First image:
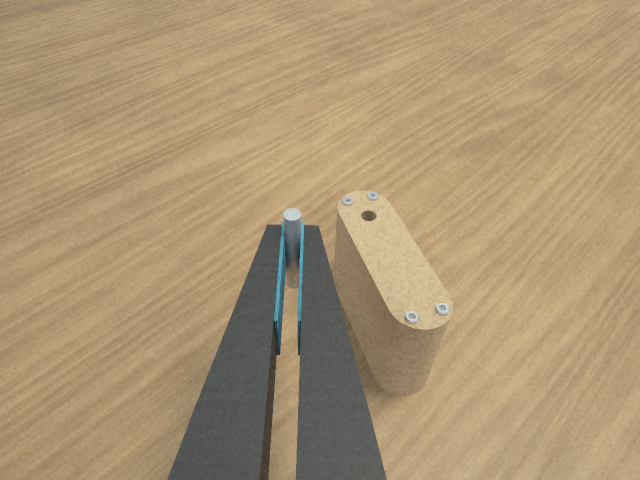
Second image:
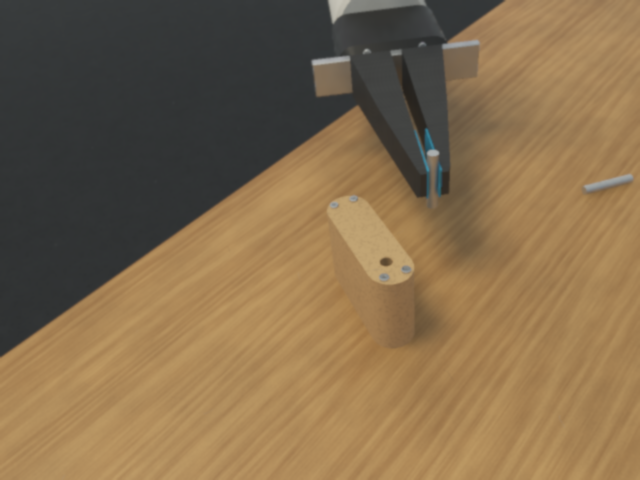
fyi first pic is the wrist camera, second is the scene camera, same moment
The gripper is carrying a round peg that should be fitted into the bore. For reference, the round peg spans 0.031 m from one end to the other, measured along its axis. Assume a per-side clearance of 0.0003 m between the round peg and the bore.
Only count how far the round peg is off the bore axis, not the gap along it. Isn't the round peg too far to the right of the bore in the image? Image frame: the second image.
Yes
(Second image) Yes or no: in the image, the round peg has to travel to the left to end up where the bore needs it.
Yes
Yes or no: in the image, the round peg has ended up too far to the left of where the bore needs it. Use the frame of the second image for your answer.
No
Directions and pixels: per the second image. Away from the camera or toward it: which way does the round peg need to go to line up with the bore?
toward
